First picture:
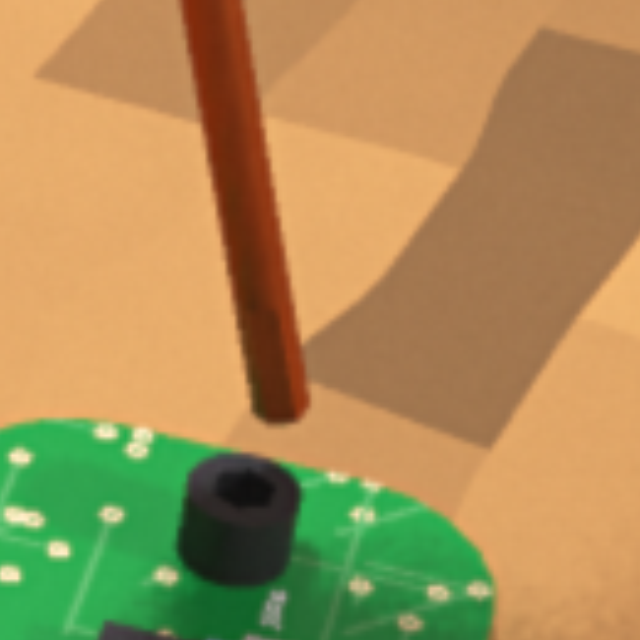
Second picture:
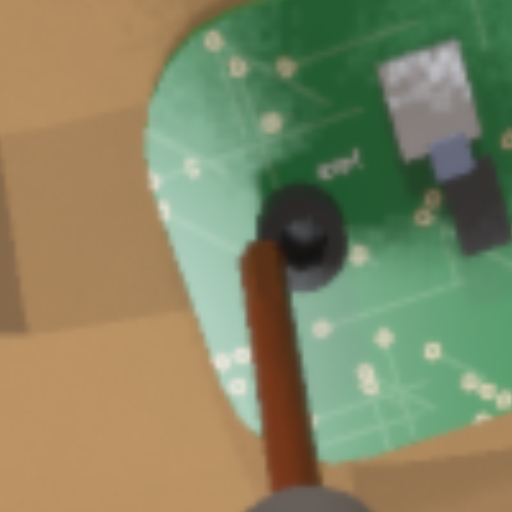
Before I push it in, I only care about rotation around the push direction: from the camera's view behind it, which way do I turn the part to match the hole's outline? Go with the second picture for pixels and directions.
Counterclockwise
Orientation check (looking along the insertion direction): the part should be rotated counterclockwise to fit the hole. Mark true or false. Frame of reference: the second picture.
True
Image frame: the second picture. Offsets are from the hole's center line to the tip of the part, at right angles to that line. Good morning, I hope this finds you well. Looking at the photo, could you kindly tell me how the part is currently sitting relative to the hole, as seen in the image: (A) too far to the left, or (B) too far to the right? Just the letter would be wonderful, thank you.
A
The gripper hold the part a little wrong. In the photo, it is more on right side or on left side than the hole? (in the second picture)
Left side
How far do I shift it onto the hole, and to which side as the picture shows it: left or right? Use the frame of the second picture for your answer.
3.8 mm to the right
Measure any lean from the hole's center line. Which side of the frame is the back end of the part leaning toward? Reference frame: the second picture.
Right
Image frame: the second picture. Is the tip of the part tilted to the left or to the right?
The tip is tilted to the left.
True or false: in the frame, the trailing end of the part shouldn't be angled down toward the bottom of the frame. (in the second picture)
True
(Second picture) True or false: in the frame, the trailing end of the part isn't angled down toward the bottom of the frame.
False
